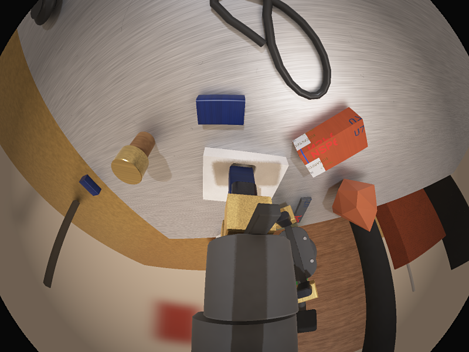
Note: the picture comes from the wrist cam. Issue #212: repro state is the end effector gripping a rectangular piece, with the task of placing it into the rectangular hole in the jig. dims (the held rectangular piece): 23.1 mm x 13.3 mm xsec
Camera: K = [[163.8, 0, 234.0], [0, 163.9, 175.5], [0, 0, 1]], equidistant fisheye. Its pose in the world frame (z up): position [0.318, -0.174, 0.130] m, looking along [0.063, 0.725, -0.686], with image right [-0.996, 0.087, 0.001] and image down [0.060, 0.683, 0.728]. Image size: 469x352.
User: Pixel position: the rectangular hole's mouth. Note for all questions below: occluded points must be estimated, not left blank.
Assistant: (242, 169)
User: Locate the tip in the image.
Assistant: (240, 171)
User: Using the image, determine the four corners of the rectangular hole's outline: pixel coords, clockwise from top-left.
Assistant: (232, 163), (256, 166), (252, 175), (230, 173)
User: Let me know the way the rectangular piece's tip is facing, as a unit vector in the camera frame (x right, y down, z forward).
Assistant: [-0.01, -0.65, 0.76]
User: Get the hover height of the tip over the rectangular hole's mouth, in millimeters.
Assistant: 3.1 mm
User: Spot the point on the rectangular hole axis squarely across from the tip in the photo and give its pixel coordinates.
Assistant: (243, 172)
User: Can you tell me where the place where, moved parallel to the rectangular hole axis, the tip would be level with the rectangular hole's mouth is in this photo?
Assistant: (240, 169)
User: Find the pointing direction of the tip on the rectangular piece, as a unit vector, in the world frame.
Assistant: [0.02, 0.10, -0.99]
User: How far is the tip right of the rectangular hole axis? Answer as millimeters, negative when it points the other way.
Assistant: -2.4
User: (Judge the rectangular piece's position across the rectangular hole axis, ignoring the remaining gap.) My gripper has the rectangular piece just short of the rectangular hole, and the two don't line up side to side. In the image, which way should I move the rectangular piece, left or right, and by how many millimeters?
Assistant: Right, 2.4 mm
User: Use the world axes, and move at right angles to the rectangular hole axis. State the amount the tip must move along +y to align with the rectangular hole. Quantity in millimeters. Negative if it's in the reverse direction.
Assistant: 0.6
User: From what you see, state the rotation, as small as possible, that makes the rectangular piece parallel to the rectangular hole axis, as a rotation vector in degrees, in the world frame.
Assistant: [-6, 1, 0]
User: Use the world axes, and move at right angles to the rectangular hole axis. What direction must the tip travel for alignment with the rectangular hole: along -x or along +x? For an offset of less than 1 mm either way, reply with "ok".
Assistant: -x
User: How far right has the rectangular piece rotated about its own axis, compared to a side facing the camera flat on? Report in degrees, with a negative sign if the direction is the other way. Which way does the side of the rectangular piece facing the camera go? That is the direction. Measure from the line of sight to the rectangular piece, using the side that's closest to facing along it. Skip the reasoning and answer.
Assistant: 12
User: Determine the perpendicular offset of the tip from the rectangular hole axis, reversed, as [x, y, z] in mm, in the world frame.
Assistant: [-2.3, 0.6, 0.0]
